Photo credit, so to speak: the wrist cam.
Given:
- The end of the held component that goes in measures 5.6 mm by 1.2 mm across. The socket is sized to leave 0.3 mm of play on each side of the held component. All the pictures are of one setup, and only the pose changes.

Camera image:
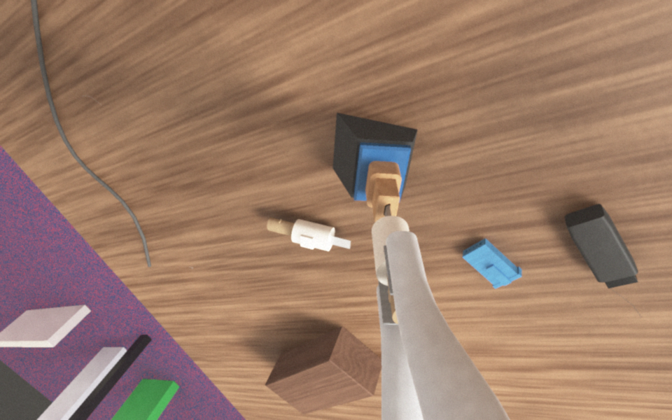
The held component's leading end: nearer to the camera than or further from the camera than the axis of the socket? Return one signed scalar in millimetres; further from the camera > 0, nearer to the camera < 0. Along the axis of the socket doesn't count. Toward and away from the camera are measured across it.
0.0
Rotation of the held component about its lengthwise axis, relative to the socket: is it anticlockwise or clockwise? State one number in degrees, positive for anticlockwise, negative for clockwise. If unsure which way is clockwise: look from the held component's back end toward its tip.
0
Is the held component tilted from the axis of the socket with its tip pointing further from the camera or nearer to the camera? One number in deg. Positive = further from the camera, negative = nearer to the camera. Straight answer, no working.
0
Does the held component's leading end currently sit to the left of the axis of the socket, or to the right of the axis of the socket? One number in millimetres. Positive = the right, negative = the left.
0.0

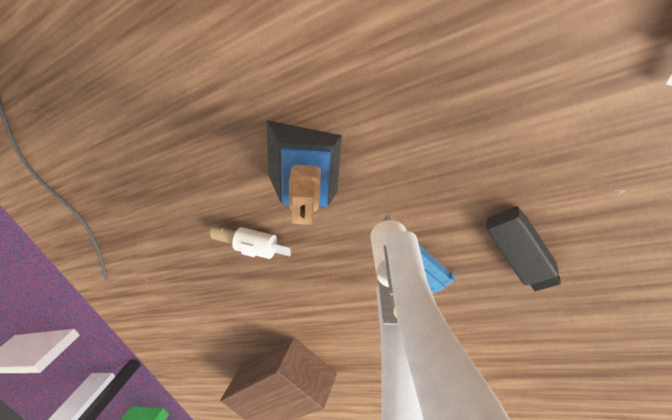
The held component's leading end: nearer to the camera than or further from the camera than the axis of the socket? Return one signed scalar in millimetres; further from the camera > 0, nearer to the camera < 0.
+3.5
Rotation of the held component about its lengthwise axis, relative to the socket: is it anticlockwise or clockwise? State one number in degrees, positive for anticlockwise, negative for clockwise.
-20
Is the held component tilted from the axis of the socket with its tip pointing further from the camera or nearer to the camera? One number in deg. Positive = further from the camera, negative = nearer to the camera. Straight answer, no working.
+5
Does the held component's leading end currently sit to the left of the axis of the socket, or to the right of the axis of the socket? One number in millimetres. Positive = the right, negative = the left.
+29.9

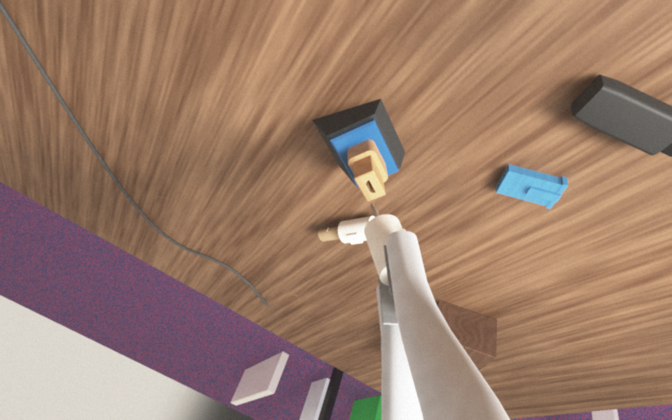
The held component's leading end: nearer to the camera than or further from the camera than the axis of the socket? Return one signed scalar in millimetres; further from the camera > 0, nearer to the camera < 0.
+1.6
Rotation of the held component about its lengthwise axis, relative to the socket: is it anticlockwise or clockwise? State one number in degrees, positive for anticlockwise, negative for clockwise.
-1
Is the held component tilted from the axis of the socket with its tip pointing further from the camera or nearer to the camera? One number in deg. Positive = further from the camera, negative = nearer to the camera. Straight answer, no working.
-6
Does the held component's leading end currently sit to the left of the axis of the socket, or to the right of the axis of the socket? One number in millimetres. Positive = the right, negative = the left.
+0.4

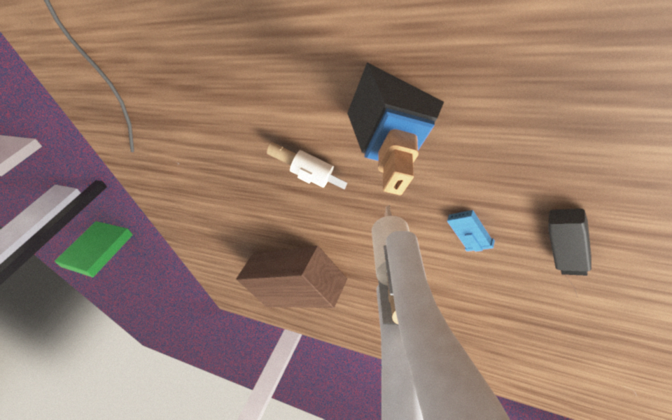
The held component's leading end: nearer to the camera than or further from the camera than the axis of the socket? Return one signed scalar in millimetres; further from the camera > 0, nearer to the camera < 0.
+0.3
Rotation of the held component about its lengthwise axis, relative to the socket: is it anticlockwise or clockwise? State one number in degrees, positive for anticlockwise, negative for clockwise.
+12
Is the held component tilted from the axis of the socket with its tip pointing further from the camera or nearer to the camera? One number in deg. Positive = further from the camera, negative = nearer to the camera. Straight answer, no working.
+16
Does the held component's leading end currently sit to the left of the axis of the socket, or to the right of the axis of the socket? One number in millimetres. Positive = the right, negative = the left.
-4.0

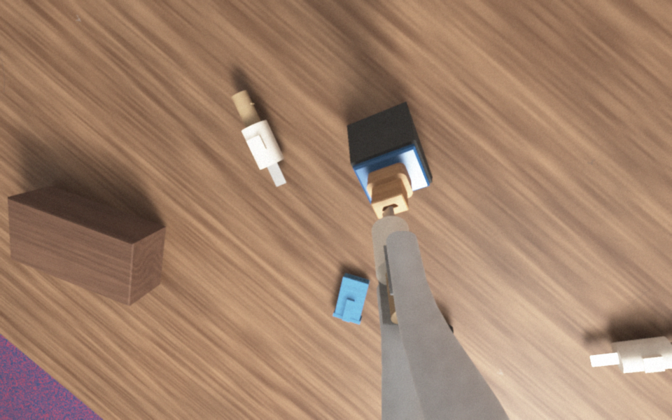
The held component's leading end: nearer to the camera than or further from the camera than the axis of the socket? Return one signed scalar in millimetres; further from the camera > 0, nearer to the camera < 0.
-1.2
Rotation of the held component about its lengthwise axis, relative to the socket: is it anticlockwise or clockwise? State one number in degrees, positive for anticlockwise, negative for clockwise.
+29
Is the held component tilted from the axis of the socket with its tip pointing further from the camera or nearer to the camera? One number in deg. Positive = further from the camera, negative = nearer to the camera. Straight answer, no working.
-4
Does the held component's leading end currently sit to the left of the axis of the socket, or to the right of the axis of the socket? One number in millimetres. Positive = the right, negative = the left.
-1.0

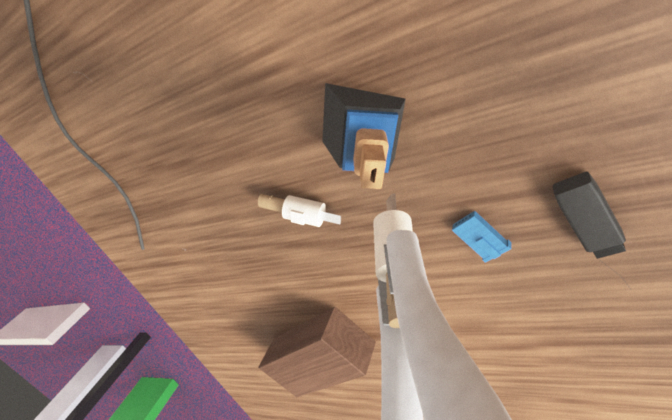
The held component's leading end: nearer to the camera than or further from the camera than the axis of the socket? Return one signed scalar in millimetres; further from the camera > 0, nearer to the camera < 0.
+4.6
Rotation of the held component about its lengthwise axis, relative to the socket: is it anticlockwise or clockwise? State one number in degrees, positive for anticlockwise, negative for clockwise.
-17
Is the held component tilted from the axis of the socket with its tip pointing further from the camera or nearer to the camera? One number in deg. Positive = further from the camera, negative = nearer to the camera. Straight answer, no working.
-12
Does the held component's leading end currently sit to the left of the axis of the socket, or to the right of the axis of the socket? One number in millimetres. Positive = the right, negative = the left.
+4.6

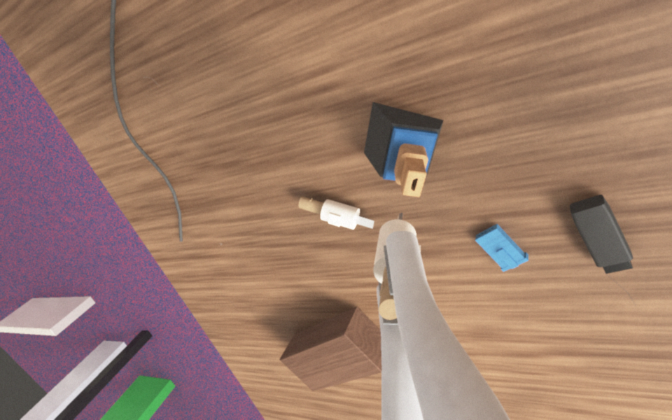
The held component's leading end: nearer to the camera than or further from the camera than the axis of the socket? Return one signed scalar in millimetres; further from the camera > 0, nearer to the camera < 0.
-3.0
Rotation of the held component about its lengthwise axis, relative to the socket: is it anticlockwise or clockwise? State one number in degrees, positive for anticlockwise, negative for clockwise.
-4
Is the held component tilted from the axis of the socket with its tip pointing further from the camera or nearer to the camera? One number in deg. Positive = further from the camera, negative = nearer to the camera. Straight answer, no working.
+6
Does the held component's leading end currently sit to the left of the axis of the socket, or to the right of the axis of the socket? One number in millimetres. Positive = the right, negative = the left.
-7.5
